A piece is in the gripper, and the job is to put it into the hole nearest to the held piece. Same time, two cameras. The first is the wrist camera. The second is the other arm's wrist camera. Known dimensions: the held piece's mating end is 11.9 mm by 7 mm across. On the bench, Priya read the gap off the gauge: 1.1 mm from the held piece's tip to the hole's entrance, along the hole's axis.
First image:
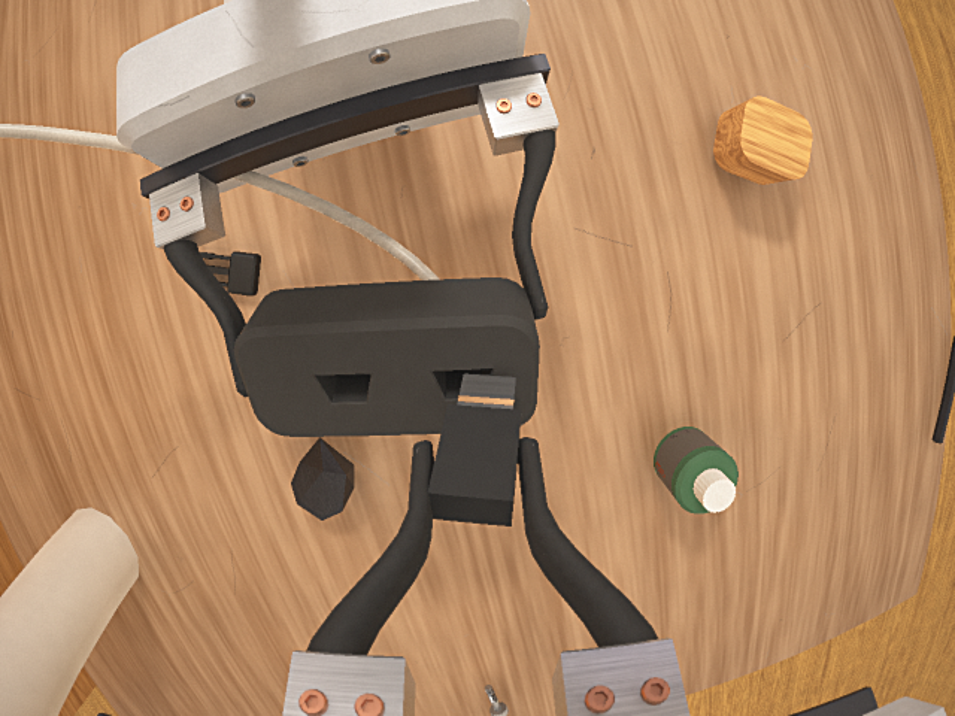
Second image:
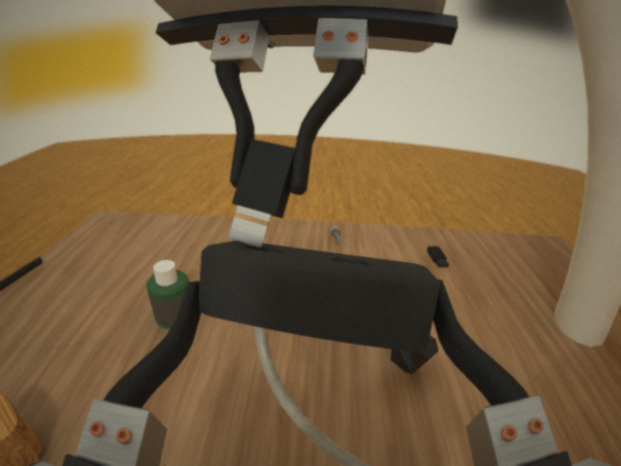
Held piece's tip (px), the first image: [489, 385]
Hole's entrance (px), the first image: [463, 385]
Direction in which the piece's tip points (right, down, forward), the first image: [0.12, -0.66, 0.75]
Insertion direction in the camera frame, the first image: [-0.03, -0.57, 0.82]
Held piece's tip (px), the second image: [248, 243]
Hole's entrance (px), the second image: [265, 249]
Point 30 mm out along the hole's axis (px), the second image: [275, 158]
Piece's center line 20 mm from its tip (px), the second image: [265, 185]
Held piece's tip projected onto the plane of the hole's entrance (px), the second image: [247, 246]
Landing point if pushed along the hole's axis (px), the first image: [489, 383]
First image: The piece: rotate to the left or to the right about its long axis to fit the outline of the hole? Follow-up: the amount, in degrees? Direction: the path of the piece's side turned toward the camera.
1 deg left
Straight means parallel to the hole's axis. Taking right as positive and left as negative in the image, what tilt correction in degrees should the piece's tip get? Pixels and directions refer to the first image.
-9°
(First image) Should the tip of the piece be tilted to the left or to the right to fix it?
The tip should be tilted to the left.
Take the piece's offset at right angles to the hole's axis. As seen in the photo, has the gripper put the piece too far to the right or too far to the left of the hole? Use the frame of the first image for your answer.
It has put it too far to the right.
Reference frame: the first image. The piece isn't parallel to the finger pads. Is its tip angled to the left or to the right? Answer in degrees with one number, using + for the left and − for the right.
-9
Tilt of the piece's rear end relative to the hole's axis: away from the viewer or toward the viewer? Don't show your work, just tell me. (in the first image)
Away
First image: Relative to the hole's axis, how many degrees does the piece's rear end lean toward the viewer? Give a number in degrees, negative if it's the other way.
-6
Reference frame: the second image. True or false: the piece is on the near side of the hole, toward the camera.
False
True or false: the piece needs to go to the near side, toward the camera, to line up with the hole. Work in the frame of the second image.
True
